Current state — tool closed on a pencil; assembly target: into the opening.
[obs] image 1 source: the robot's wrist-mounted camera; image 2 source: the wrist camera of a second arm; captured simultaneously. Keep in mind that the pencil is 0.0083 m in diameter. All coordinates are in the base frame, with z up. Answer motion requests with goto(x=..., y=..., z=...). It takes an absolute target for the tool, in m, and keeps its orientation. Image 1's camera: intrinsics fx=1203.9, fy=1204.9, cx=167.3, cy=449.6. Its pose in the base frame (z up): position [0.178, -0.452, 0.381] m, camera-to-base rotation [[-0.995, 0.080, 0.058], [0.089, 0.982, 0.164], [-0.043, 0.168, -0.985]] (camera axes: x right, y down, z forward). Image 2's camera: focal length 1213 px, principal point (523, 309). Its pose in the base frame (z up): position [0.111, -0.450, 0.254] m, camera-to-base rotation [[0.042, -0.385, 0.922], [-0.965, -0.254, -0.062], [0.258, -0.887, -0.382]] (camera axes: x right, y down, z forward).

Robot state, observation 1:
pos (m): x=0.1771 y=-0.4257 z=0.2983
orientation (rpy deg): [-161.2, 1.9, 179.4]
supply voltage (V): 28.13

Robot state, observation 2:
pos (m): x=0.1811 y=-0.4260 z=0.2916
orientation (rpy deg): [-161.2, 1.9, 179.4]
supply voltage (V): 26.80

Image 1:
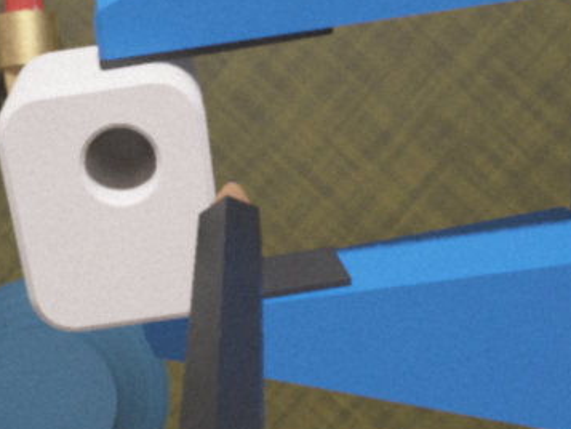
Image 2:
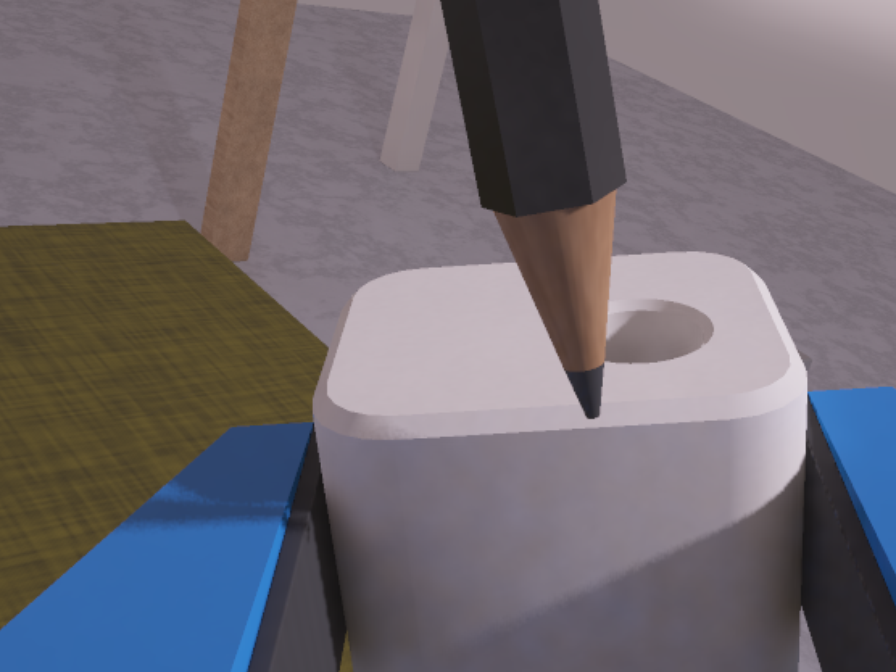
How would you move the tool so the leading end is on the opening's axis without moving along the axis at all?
goto(x=0.1952, y=-0.4289, z=0.2930)
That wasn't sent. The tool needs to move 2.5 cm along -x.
goto(x=0.1561, y=-0.4260, z=0.2916)
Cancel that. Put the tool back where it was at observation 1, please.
goto(x=0.1771, y=-0.4257, z=0.2983)
